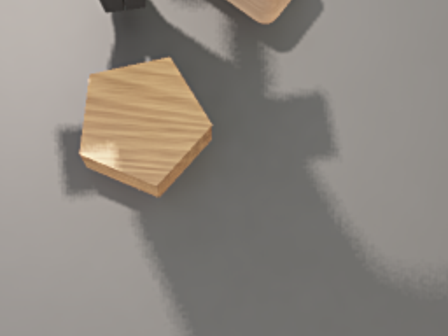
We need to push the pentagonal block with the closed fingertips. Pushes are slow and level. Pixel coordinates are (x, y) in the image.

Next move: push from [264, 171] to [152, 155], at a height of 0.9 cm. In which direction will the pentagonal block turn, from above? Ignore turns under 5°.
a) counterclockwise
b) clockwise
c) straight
b
